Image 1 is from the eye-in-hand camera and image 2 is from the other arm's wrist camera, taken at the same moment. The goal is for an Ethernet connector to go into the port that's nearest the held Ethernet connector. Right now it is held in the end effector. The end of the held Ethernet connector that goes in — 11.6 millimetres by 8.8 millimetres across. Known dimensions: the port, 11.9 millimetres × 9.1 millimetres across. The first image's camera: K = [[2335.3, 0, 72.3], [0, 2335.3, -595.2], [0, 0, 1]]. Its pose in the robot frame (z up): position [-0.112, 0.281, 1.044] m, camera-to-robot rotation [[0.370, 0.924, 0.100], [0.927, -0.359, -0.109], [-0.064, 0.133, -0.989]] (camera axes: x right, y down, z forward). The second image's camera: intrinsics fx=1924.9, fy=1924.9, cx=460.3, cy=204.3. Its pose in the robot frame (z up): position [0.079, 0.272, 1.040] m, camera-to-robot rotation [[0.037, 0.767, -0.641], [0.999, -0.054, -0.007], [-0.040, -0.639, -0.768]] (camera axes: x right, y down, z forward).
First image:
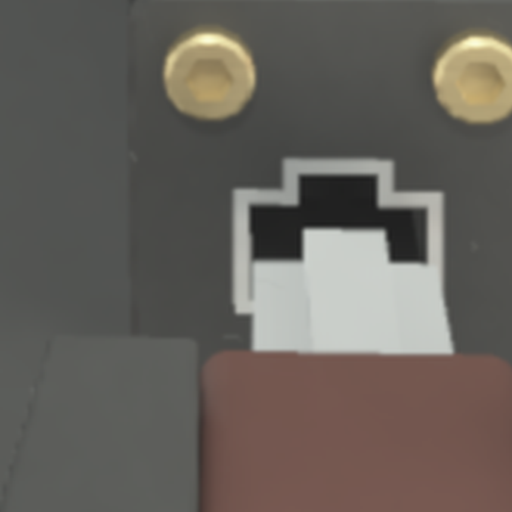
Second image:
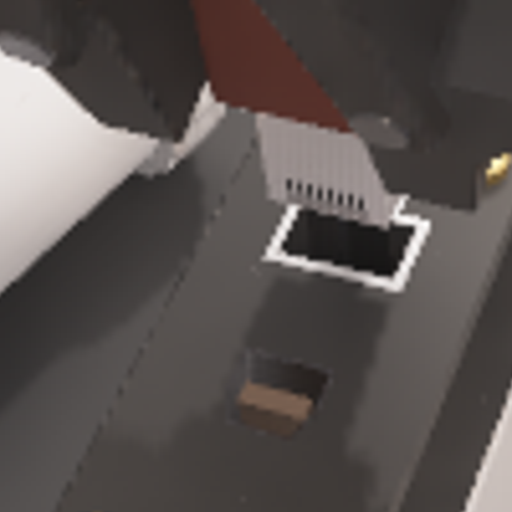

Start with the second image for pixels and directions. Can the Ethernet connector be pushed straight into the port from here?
Yes. It's lined up and straight, so slide it straight in.
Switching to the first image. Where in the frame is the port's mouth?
(338, 253)
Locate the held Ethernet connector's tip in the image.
(343, 310)
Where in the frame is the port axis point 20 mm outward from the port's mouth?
(354, 422)
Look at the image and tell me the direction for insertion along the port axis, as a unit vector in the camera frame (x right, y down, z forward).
[0.06, -0.13, 0.99]
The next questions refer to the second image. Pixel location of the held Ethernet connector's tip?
(341, 188)
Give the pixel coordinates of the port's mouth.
(348, 239)
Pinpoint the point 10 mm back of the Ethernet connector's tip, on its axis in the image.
(332, 116)
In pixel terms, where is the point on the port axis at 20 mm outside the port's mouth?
(328, 97)
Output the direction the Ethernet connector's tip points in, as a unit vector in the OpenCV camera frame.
[0.04, 0.64, 0.77]
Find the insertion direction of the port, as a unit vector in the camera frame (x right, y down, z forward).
[0.04, 0.64, 0.77]
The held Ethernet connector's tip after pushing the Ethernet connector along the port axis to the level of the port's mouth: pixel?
(348, 239)
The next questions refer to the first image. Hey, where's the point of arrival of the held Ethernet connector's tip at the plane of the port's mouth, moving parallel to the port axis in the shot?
(338, 252)
